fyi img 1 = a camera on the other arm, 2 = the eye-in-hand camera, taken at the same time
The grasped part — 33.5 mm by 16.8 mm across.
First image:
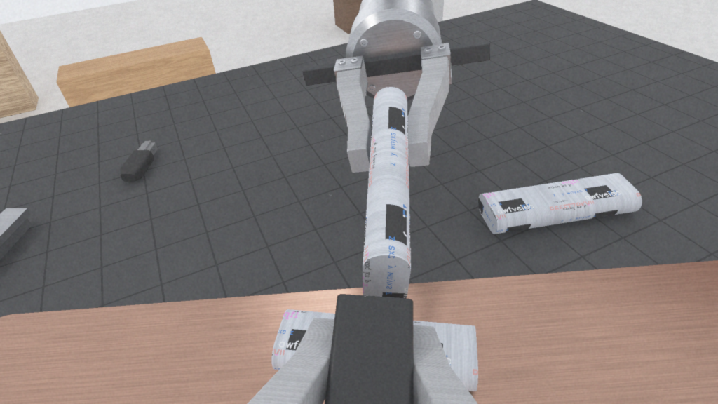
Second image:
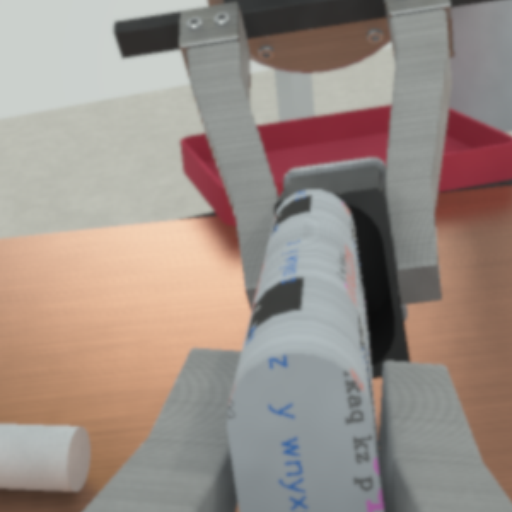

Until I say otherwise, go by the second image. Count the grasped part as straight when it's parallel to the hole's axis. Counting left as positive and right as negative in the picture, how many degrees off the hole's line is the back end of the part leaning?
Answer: -2°
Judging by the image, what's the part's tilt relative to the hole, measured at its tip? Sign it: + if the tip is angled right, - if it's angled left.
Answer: -2°
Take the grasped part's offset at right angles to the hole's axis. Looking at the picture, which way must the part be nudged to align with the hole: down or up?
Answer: Down
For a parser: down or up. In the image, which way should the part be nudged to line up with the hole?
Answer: down
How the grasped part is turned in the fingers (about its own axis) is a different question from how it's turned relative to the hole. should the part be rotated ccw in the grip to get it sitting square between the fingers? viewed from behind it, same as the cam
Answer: no
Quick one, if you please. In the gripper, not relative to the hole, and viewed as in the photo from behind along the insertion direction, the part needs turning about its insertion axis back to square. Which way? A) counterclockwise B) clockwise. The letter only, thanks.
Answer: B
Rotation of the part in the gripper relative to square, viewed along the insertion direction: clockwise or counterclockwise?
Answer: Counterclockwise
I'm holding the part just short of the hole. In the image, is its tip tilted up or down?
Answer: Up
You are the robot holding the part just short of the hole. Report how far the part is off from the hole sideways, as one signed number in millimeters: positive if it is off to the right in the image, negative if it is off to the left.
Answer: -4.6 mm
